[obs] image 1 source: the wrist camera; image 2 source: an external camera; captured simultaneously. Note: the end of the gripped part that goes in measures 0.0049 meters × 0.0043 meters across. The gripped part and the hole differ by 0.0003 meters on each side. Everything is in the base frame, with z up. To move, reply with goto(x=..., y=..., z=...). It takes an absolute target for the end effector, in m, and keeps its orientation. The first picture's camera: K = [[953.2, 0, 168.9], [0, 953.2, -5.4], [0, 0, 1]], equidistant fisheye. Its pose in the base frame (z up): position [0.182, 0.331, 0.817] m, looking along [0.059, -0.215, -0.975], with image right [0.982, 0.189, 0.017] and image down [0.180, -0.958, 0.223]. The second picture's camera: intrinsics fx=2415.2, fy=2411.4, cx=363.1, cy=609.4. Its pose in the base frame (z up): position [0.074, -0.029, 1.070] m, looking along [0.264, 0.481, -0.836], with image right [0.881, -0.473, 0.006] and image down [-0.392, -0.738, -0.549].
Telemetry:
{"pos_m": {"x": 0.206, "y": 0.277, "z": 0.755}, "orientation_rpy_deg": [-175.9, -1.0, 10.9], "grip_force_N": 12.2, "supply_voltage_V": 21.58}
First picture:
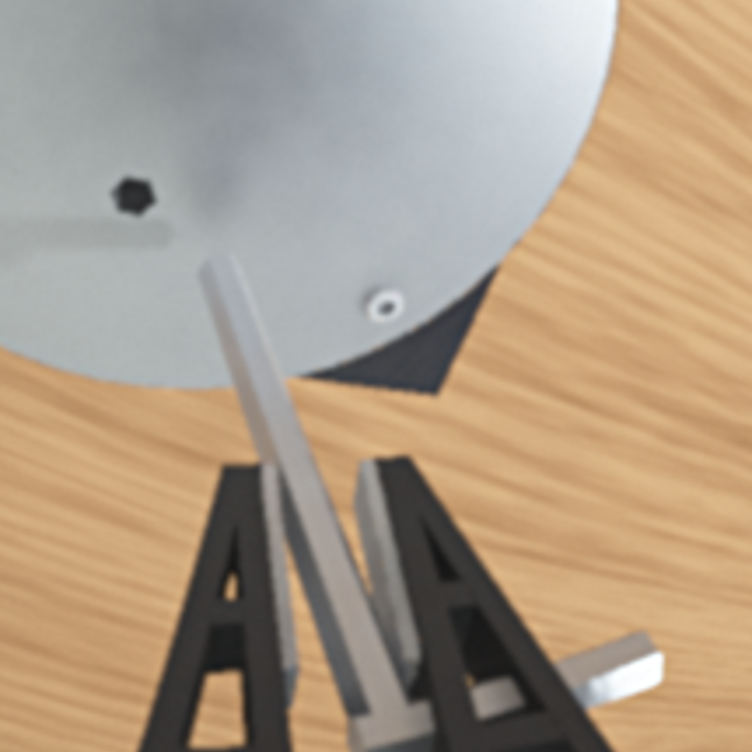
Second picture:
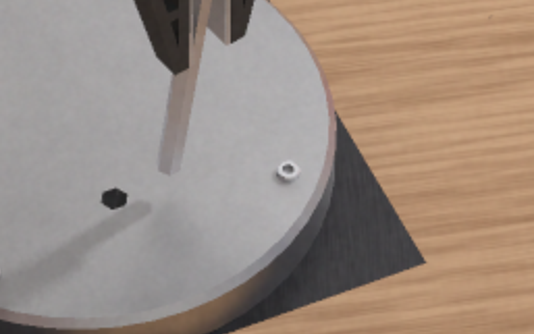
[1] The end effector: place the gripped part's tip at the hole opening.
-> goto(x=0.196, y=0.281, z=0.748)

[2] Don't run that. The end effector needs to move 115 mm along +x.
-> goto(x=0.321, y=0.277, z=0.755)

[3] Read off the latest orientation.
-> [-175.9, -1.0, 10.9]
